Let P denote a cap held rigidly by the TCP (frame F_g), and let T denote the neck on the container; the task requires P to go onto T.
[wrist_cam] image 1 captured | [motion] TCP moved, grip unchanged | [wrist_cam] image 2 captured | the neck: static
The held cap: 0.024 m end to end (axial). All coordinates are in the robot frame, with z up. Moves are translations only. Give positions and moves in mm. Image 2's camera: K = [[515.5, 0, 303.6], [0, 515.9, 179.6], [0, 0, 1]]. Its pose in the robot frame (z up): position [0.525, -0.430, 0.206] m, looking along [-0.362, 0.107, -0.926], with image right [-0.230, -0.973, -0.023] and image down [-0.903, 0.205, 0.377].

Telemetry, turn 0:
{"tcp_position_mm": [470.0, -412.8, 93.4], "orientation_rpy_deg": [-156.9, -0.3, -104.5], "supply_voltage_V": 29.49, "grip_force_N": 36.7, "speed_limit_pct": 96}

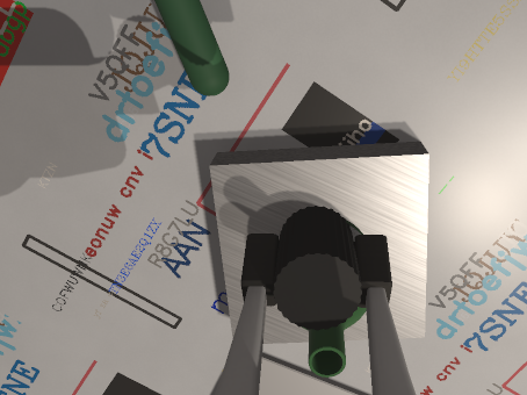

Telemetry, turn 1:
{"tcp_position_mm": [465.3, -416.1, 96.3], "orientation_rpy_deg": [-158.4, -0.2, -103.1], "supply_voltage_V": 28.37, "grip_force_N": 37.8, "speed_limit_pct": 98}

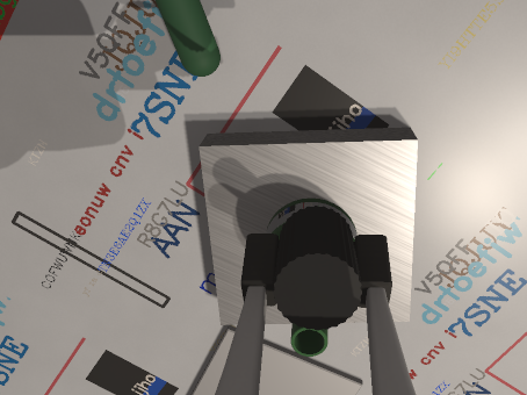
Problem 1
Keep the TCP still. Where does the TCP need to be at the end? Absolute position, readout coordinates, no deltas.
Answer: [465.3, -416.1, 96.3]
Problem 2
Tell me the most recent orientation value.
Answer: [-158.4, -0.2, -103.1]
